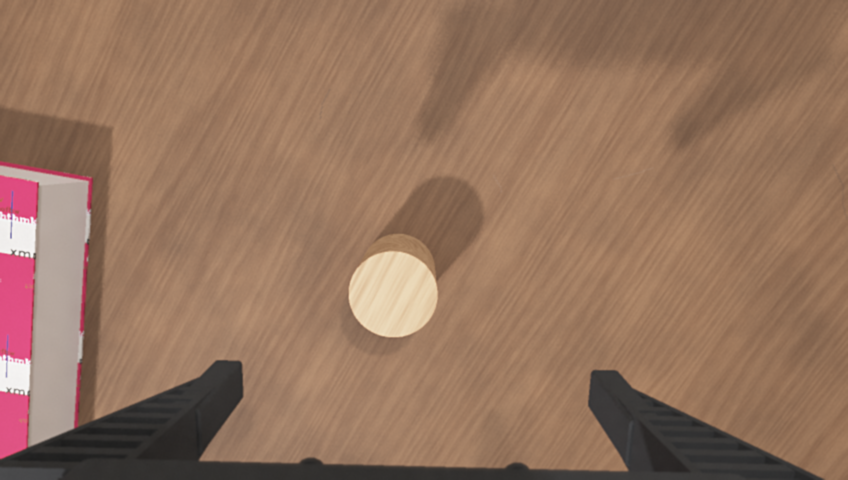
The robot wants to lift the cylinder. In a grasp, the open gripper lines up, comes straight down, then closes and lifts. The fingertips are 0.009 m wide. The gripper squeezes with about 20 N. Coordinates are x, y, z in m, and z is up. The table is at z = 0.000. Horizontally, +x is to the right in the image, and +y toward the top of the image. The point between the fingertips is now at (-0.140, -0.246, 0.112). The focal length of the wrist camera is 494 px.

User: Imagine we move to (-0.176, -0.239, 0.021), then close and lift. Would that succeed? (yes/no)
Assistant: yes

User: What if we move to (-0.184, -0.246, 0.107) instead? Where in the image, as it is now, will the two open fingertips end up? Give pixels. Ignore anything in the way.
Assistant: (100, 371) and (434, 380)
